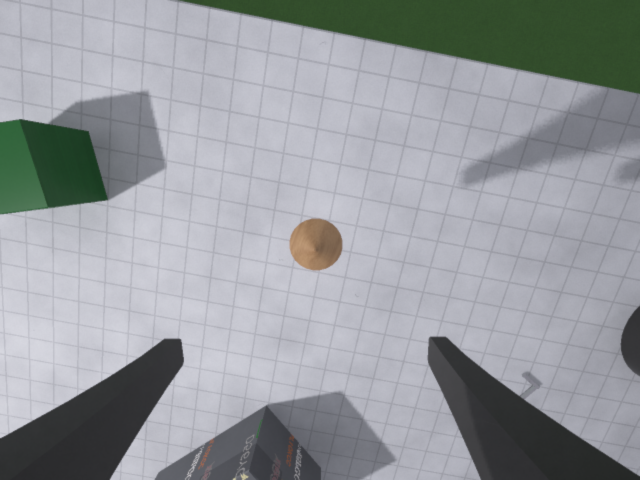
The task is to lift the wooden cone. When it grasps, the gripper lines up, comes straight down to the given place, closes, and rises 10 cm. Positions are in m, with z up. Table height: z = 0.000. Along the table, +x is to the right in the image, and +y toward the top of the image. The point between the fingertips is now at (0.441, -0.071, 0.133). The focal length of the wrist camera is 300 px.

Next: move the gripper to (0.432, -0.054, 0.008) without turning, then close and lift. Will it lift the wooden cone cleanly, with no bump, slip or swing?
No
